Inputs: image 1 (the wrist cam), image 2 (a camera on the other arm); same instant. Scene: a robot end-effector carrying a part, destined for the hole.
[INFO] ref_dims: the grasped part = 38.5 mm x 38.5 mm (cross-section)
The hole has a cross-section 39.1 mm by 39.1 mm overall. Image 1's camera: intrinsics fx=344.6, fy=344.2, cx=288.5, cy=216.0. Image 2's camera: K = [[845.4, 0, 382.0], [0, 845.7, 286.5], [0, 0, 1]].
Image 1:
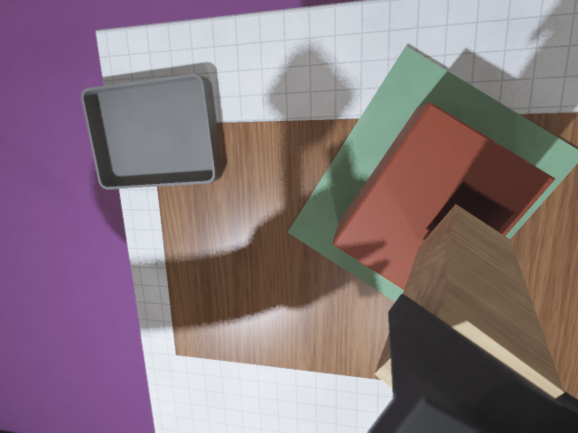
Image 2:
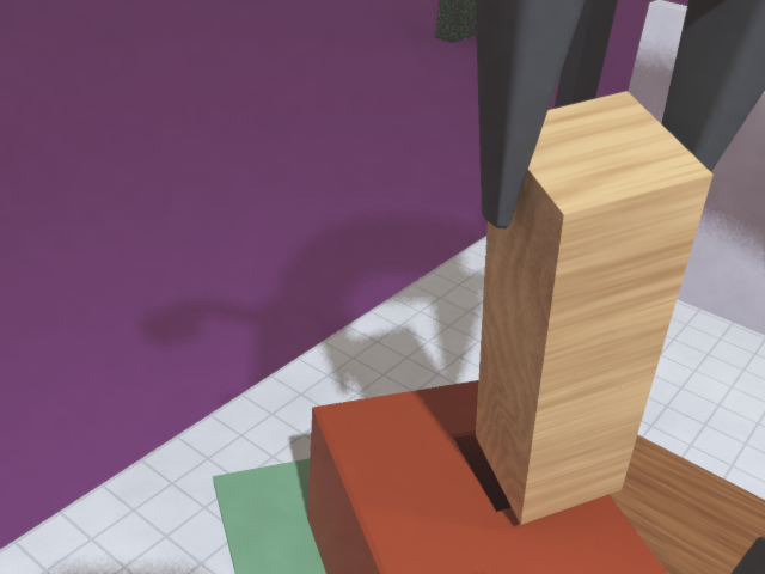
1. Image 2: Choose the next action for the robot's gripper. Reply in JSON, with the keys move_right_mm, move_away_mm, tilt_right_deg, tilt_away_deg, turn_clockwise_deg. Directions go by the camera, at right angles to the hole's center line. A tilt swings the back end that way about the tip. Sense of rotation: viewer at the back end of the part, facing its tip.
{"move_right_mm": -9.0, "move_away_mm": 11.0, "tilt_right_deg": 3, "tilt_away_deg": 14, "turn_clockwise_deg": 0}
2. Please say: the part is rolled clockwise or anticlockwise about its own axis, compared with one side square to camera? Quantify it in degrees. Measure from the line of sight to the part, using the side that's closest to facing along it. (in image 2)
34.4° anticlockwise
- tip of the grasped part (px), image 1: (461, 243)
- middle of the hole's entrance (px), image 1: (469, 220)
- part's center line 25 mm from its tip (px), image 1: (461, 256)
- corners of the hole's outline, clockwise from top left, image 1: (463, 181), (514, 213), (475, 258), (427, 228)
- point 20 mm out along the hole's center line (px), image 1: (478, 228)
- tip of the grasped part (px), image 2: (546, 462)
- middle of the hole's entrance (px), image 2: (520, 461)
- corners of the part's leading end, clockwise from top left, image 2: (475, 436), (569, 406), (621, 489), (520, 524)
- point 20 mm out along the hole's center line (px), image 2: (529, 422)
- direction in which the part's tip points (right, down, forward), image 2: [0.05, 0.70, 0.71]
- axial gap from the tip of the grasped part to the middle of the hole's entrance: 1.32 cm
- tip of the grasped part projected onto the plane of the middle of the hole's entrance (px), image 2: (539, 488)
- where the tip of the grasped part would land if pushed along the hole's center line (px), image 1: (456, 237)
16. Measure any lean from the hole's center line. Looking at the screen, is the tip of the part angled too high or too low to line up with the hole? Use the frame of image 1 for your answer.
Too high
